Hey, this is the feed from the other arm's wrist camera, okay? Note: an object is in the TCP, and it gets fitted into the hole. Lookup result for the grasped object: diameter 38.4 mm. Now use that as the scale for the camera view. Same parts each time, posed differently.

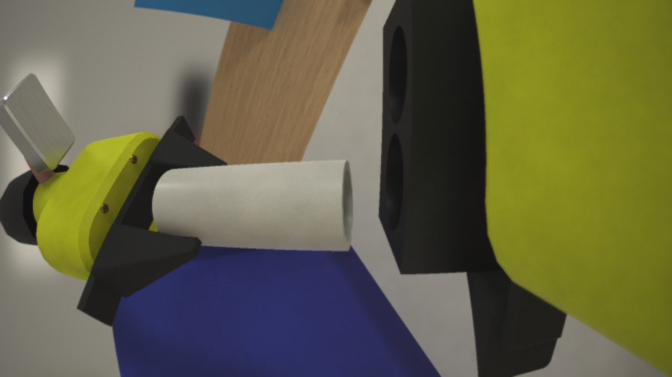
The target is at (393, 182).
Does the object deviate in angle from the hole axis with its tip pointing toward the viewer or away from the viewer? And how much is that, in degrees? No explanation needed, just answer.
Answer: 8° toward
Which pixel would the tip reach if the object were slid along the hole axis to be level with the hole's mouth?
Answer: (388, 206)

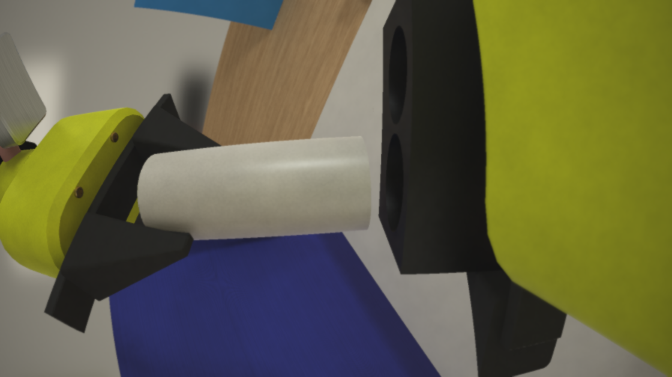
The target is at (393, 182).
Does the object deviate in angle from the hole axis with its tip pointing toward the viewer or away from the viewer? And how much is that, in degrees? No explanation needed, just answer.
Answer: 4° away
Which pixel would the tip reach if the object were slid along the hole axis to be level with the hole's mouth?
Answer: (390, 183)

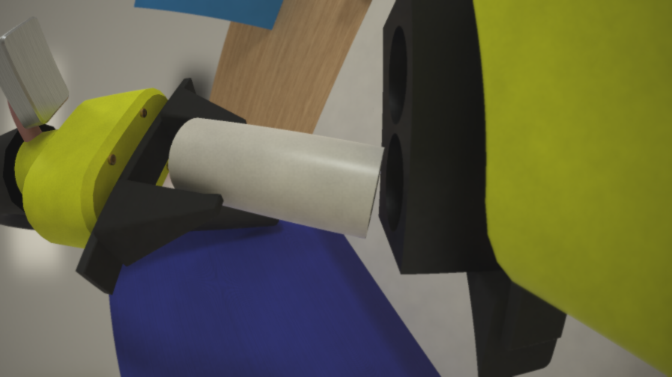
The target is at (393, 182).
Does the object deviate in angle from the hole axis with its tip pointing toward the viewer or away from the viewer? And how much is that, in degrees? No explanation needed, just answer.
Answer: 8° toward
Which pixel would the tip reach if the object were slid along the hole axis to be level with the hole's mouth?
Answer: (390, 193)

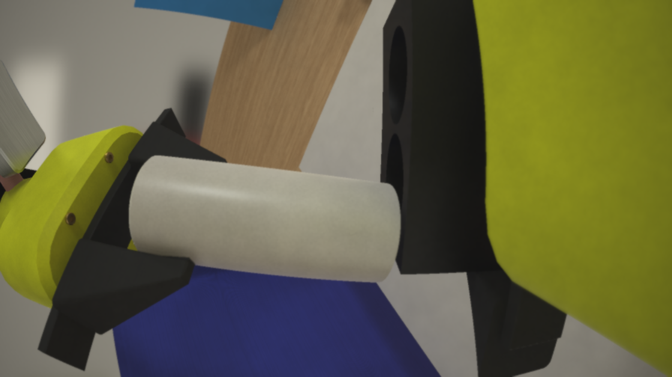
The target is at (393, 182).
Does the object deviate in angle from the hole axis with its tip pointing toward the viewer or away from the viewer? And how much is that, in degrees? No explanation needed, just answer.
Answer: 11° away
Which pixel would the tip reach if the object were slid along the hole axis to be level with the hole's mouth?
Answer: (393, 232)

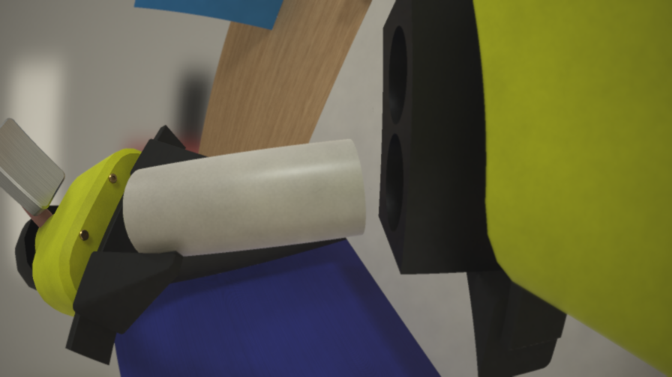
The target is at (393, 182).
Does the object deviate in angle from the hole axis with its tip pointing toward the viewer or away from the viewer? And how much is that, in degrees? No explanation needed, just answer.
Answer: 7° away
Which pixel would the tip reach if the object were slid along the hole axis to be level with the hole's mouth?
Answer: (392, 187)

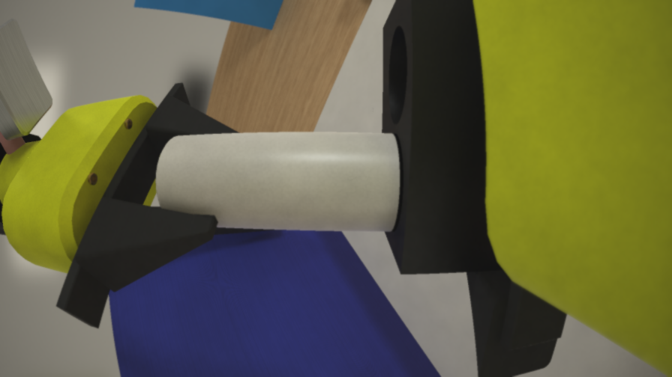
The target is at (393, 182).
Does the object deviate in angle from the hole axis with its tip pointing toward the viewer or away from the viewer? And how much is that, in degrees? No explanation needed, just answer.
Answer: 0°
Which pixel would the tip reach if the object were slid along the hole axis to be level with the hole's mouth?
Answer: (393, 182)

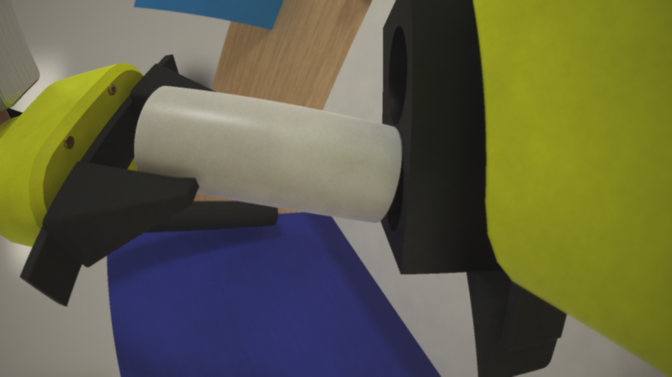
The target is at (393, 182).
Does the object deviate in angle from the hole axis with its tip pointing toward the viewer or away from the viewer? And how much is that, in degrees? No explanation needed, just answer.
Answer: 11° away
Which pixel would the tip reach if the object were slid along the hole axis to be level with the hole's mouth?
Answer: (393, 174)

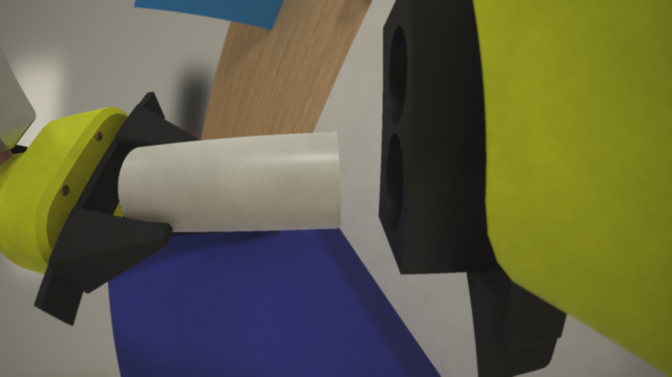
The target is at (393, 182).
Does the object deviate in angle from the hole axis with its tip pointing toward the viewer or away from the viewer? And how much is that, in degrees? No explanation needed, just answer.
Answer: 2° away
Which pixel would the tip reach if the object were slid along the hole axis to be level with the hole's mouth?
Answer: (391, 181)
